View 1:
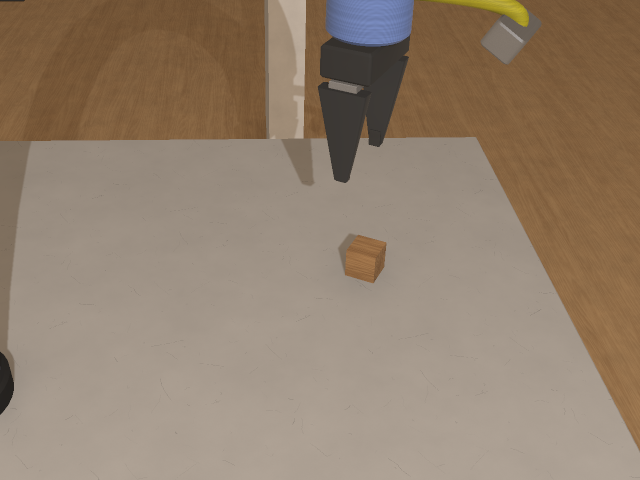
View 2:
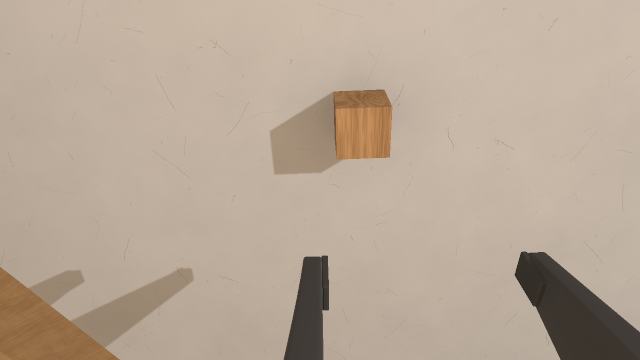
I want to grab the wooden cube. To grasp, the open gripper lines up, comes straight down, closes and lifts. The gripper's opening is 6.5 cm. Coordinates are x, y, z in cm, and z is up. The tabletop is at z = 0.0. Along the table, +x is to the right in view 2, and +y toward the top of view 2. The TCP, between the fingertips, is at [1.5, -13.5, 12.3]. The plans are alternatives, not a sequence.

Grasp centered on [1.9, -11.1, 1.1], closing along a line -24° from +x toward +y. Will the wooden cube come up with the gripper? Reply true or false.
false

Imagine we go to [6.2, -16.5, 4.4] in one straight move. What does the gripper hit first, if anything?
Nothing

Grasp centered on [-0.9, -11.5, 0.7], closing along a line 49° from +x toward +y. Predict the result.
It slips out as the fingers close.

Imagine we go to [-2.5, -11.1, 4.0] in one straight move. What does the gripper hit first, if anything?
Nothing

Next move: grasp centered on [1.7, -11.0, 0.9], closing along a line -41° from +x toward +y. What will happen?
It slips out as the fingers close.

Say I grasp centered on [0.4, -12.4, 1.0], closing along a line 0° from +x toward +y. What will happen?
It's held firmly, and lifts cleanly.

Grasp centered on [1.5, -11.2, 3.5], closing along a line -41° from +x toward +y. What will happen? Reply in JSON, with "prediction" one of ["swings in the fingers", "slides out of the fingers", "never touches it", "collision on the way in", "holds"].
{"prediction": "never touches it"}

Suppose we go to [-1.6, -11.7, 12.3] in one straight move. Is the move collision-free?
Yes

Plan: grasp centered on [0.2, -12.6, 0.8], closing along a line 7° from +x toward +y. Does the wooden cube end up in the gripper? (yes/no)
yes

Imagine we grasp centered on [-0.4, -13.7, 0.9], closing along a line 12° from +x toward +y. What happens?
It's held firmly, and lifts cleanly.

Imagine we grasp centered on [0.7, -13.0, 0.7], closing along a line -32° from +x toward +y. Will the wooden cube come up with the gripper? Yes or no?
Yes

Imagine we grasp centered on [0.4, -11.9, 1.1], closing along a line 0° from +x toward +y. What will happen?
It's held firmly, and lifts cleanly.

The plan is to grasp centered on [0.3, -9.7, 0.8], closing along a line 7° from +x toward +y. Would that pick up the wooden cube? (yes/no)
no

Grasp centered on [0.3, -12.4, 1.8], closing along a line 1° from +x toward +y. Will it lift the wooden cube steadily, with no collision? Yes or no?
Yes
